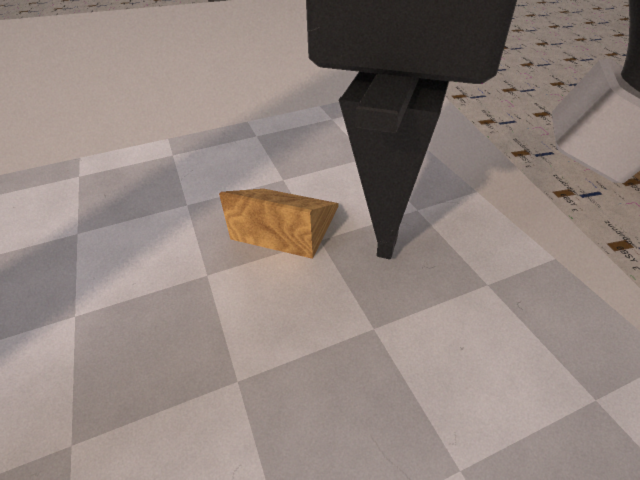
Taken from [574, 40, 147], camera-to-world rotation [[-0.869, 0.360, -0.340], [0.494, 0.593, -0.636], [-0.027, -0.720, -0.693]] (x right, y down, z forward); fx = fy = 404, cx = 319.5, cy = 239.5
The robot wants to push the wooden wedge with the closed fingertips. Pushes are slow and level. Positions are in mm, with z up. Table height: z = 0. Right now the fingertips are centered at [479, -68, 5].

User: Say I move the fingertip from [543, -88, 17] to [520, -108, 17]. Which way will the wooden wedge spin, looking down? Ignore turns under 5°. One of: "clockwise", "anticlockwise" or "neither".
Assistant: neither
